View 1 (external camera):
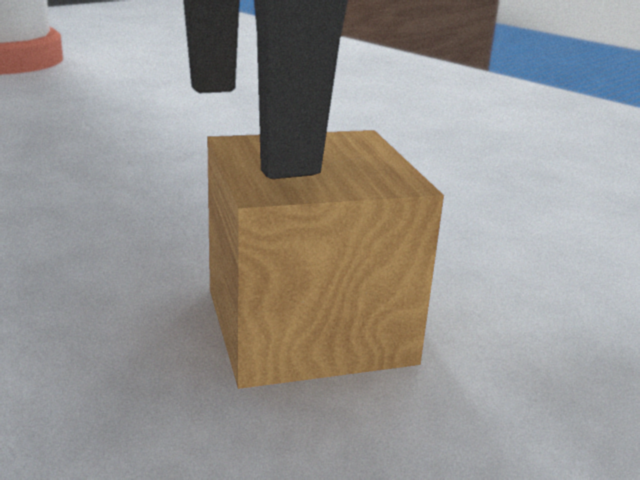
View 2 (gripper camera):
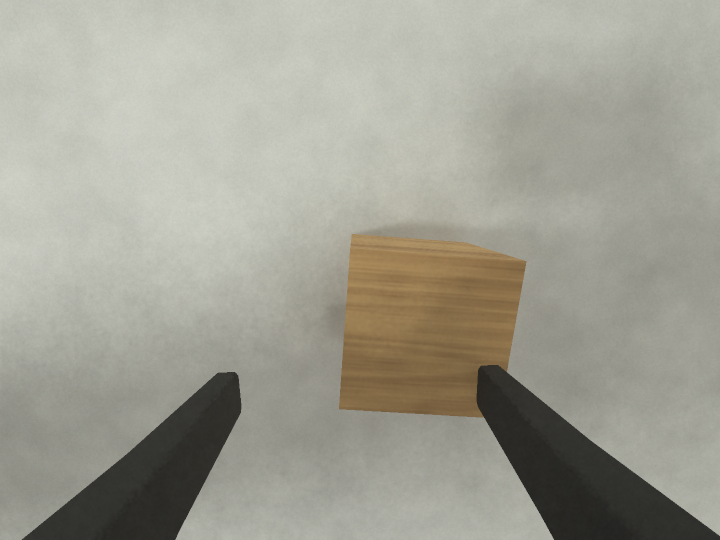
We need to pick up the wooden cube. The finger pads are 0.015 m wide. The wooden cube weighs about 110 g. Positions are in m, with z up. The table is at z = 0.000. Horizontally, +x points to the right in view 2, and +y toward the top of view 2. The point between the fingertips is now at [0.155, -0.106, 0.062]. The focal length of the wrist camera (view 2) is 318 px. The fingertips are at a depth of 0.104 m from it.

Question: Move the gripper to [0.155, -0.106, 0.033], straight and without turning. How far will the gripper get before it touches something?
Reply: About 0.006 m

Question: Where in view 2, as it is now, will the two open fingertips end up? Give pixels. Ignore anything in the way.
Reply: [264, 352] and [451, 347]

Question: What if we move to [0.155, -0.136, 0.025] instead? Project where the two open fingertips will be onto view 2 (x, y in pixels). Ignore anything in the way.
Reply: [273, 404] and [442, 399]

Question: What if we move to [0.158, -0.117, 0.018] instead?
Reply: [280, 359] and [446, 355]

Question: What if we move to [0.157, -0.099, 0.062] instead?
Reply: [244, 372] and [484, 366]

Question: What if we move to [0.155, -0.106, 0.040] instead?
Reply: [259, 360] and [456, 355]
